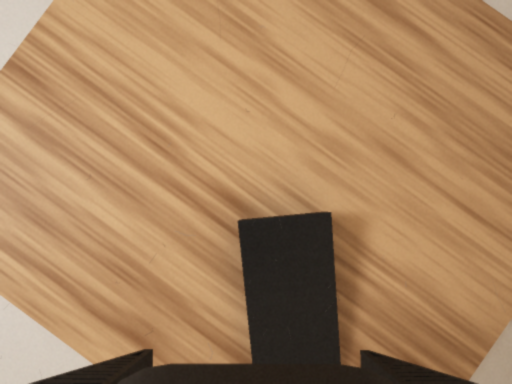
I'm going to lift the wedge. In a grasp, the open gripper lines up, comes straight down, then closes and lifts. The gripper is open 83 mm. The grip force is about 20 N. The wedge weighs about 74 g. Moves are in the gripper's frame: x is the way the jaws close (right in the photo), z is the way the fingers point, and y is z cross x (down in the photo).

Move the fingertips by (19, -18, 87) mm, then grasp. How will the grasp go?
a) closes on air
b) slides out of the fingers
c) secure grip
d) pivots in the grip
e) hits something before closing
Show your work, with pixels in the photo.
Open fingertips: (220, 276) and (352, 277)
Their height above the table: 8 mm
Way in: clear.
The fingers overlap it by 11 mm from their tips.
Width at the pads: 56 mm
Once gripped, the pads press on it about 5° from head-on.
Weight: about 74 g
Center of mass: (288, 278), 1 mm horizontally from the middle of where it's gripped
The pads can hold that.
Answer: c

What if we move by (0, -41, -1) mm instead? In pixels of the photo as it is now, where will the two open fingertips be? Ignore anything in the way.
(153, 258) and (360, 259)

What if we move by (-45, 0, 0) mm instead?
(41, 361) and (248, 362)

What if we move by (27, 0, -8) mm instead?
(217, 370) and (436, 371)

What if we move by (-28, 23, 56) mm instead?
(129, 362) and (281, 363)
